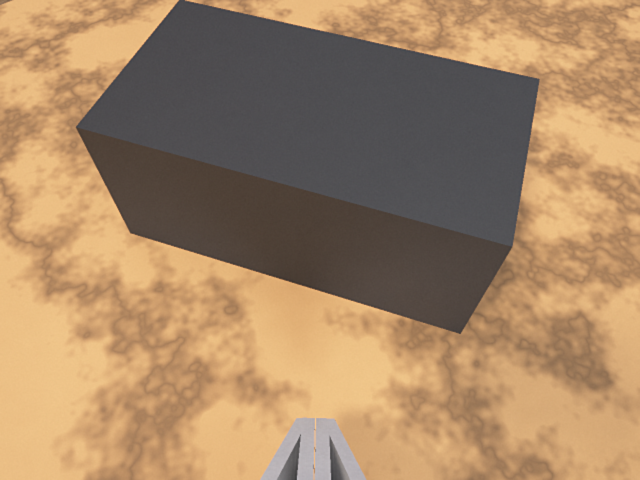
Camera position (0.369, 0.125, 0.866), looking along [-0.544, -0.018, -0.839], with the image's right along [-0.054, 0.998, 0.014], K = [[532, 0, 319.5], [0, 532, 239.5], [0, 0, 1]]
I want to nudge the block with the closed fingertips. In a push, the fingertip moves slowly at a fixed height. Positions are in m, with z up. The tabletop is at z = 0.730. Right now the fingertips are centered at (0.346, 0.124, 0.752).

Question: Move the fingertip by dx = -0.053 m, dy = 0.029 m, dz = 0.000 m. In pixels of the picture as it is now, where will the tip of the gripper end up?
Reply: (439, 235)

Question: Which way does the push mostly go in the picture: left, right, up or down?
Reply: up

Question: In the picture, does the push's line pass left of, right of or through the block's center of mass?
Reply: Right of it

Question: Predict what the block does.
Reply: It slides, and turns counterclockwise by about 15° (seen from above).
